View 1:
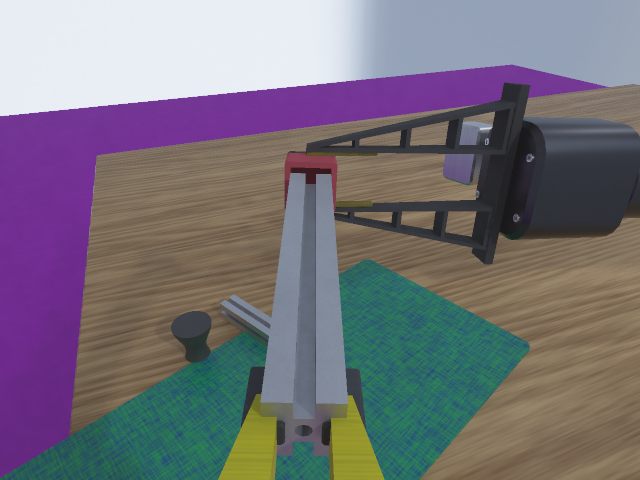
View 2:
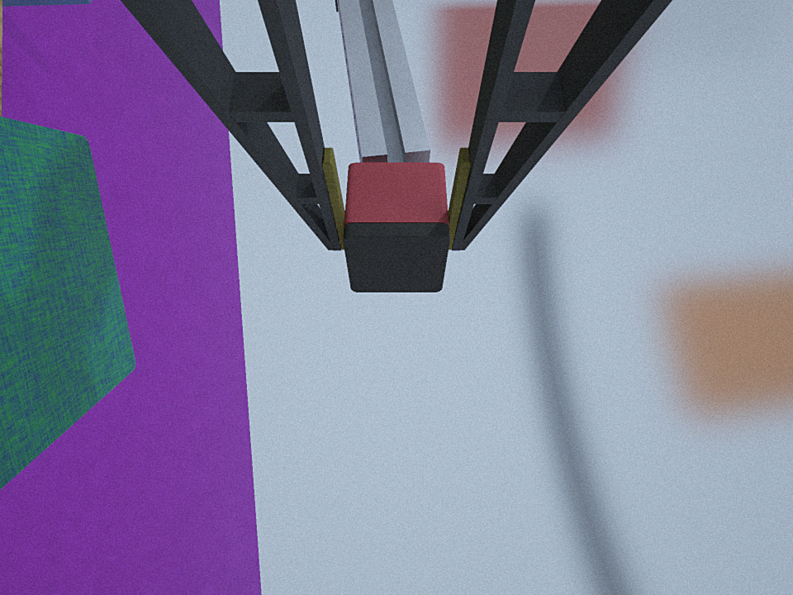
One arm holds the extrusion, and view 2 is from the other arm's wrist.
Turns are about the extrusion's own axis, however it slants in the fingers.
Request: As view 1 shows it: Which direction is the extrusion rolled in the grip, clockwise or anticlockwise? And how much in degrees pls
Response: 0 degrees
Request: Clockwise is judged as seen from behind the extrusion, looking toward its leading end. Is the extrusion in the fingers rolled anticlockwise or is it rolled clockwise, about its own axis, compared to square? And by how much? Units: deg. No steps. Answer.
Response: 0 degrees
